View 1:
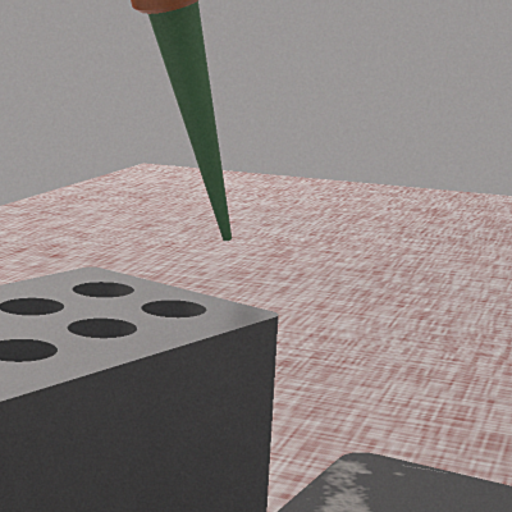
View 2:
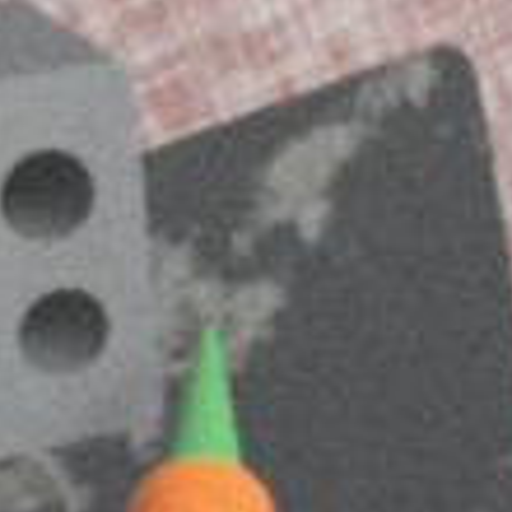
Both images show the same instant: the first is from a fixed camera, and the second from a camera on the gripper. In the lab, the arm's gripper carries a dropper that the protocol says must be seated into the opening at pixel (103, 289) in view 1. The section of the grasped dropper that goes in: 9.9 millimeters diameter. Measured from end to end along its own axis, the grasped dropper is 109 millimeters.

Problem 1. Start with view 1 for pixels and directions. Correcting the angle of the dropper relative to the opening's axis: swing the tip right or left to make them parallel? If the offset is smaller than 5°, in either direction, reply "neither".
left
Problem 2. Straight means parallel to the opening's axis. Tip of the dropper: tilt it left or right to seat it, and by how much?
Left by 15°
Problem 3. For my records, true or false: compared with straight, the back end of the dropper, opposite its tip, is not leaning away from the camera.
True
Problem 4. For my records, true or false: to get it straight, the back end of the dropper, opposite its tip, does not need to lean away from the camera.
False
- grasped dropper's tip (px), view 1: [227, 239]
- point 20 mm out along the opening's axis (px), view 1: [104, 195]
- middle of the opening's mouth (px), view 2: [47, 196]
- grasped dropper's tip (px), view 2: [209, 329]
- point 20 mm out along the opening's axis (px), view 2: [84, 241]
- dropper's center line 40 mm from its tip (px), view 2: [202, 468]
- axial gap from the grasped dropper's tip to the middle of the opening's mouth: 11.6 mm
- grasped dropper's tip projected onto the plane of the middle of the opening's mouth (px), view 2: [182, 300]
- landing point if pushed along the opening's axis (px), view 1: [225, 292]
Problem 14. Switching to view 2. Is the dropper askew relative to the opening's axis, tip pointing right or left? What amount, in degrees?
right, 20°
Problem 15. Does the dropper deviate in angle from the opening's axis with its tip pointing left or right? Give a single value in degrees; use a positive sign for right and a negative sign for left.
+20
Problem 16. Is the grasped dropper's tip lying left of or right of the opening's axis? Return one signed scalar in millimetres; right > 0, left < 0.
+18.9
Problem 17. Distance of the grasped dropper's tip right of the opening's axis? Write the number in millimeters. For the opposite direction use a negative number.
+18.9
